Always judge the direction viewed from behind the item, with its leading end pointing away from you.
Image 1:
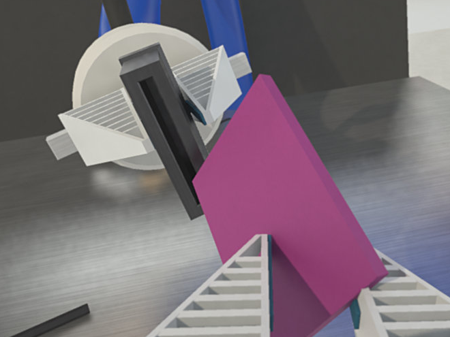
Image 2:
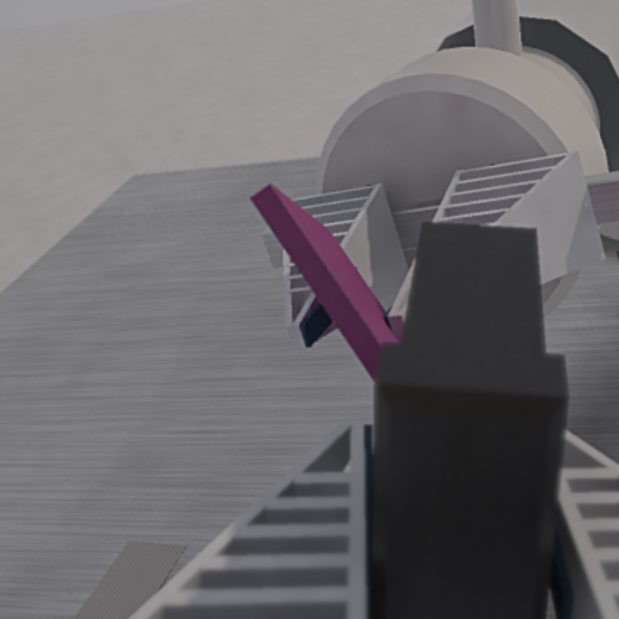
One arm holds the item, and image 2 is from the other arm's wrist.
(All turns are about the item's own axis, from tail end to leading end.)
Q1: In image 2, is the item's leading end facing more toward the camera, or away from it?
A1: Toward

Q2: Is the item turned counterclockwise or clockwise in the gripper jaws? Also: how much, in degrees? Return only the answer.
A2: Clockwise, 30.6°
